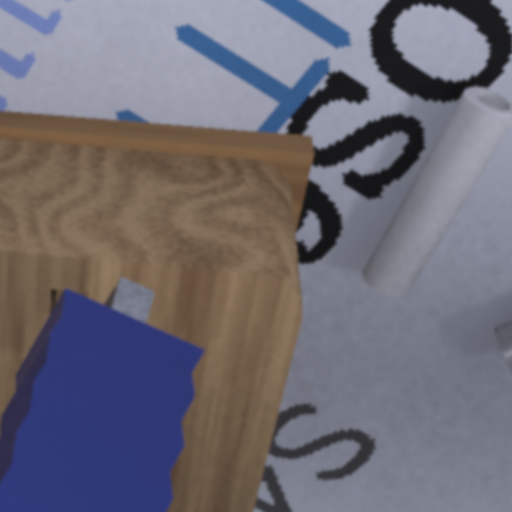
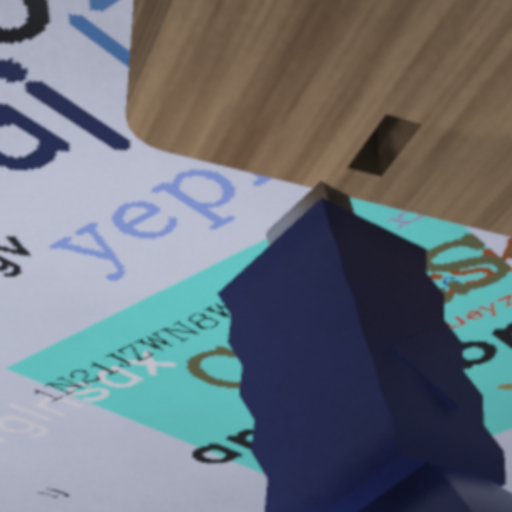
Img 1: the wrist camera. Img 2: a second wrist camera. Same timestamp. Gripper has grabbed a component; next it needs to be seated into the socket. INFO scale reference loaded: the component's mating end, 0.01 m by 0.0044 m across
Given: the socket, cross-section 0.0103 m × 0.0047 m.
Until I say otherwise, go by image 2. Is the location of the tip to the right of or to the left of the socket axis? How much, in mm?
Left, 10 mm
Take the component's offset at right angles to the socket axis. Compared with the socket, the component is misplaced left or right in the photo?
Left
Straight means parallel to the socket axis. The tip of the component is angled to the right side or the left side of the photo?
It is angled to the left side.
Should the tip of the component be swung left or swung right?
It should be swung right.
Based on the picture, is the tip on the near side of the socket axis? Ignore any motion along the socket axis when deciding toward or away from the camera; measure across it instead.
No
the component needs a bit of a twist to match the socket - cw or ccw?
ccw
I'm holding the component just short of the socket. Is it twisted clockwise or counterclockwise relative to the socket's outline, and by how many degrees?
Clockwise, 19 degrees.
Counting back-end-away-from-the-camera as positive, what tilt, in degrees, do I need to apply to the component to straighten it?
5 degrees
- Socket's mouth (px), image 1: (67,323)
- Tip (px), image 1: (121,307)
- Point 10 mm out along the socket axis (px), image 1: (58,372)
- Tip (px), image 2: (306,212)
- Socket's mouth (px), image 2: (383,146)
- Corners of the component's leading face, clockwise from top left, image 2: (267,230), (320,180), (346,193), (293,242)
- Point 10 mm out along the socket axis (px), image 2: (390,215)
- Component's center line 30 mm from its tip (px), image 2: (371,429)
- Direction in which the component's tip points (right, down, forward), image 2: [-0.28, -0.76, 0.59]
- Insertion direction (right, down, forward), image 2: [-0.10, -0.84, 0.54]
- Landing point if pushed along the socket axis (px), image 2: (304,172)
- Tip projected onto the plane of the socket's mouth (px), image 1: (124,279)
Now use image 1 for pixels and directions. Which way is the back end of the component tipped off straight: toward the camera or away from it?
The back end is tipped away from the camera.
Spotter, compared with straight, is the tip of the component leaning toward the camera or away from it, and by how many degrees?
Toward the camera, 10°
